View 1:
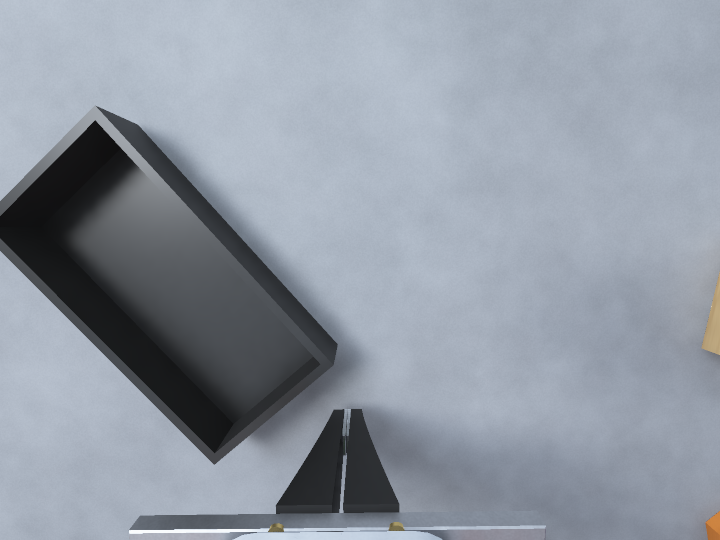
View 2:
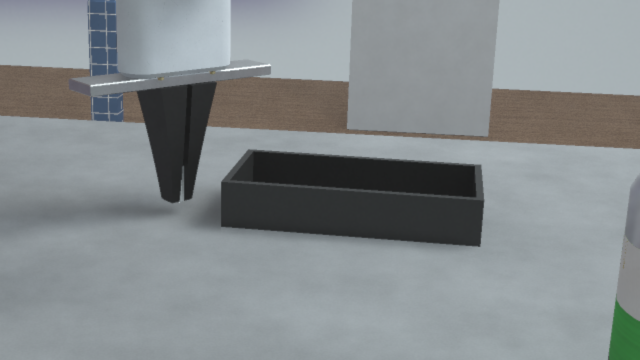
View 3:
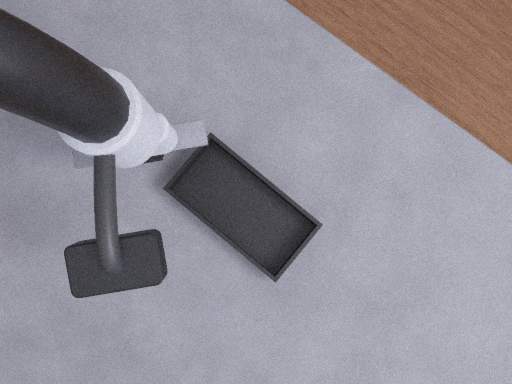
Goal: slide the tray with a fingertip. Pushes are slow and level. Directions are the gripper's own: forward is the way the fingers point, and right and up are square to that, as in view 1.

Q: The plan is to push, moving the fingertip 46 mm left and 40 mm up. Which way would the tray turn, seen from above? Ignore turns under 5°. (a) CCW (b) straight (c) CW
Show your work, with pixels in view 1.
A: The push goes from [348, 417] to [251, 343].
In view 1, it goes mostly left.
The center of mass is at [180, 289].
The push's line passes through the center of mass.
Pushing left, through the center of mass, slides it with almost no turn.
Answer: b

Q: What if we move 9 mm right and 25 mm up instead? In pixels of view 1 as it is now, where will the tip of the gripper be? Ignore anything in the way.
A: [364, 370]
